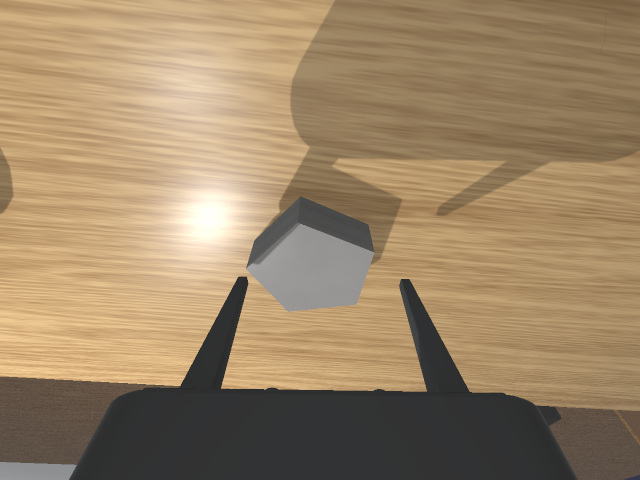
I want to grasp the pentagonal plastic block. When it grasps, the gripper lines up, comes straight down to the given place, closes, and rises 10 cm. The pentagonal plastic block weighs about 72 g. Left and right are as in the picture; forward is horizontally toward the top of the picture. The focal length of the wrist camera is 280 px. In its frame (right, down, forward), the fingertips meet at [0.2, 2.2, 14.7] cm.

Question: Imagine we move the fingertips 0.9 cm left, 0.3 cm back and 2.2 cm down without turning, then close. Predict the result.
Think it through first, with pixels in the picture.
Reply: Open fingertips: [240, 255] and [375, 258]
Their height above the table: 1.2 cm
Way in: clear.
The fingers overlap it by 1.3 cm from their tips.
Width at the pads: 6.6 cm
Once gripped, the pads press on it head-on.
Weight: about 72 g
Center of mass: [313, 260], 0.3 cm horizontally from the middle of where it's gripped
The pads can hold that.
Answer: It's held firmly, and lifts cleanly.

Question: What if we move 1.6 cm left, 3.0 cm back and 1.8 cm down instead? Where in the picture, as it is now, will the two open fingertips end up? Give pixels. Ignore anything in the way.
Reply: [236, 291] and [361, 293]

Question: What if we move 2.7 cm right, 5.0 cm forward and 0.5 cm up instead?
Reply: [292, 203] and [493, 207]

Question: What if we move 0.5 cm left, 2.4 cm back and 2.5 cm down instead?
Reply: [254, 276] and [377, 278]

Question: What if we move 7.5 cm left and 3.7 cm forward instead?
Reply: [63, 221] and [245, 224]

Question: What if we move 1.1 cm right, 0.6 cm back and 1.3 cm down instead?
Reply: [273, 270] and [412, 272]

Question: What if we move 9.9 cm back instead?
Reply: [269, 370] and [376, 372]
